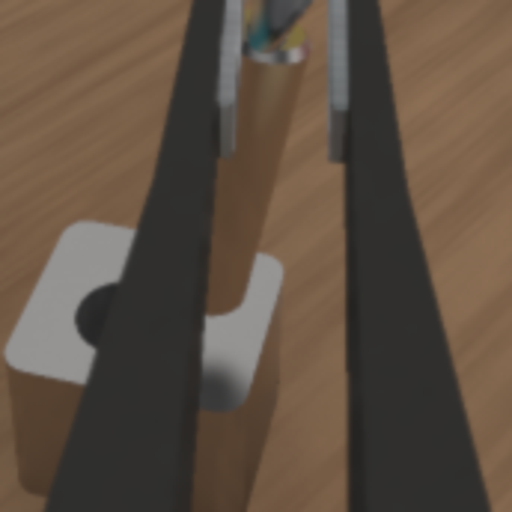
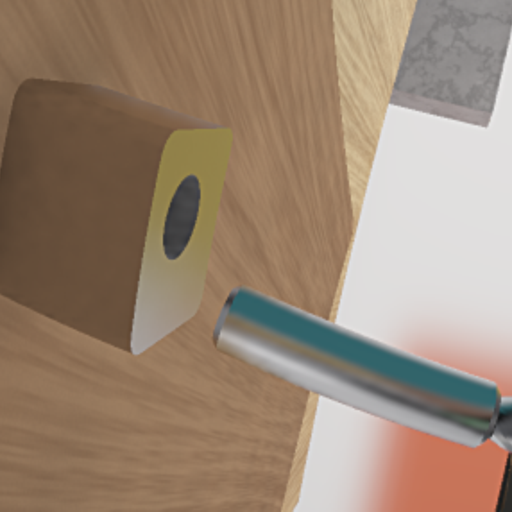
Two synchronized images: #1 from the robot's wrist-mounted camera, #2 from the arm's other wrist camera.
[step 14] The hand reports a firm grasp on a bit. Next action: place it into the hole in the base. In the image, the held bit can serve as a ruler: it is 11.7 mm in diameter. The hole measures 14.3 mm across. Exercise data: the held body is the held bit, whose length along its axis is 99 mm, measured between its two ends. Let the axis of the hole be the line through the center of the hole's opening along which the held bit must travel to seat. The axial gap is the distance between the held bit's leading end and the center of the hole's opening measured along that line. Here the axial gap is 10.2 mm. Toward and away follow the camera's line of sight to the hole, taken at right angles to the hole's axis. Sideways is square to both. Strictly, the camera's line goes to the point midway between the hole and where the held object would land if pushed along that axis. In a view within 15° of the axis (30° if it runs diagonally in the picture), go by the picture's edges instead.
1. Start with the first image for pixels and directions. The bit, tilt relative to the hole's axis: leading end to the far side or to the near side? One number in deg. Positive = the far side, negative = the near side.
-2
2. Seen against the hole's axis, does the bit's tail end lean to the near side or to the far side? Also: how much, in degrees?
Far side, 2 degrees
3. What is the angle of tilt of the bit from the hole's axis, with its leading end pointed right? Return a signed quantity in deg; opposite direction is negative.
-11
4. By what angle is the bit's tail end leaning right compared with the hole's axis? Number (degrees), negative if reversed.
11
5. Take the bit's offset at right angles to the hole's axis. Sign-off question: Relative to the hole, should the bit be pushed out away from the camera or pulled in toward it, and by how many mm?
Out away from the camera, 5 mm
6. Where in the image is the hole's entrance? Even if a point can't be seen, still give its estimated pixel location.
(123, 316)
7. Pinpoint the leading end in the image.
(203, 291)
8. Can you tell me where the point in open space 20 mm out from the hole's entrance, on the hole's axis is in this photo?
(119, 215)
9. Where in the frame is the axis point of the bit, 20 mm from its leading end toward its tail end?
(230, 181)
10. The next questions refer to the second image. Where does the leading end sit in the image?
(223, 314)
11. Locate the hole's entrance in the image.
(182, 217)
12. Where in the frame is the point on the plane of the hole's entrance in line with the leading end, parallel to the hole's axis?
(165, 293)
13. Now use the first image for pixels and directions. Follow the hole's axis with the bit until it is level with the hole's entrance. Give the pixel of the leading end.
(203, 342)
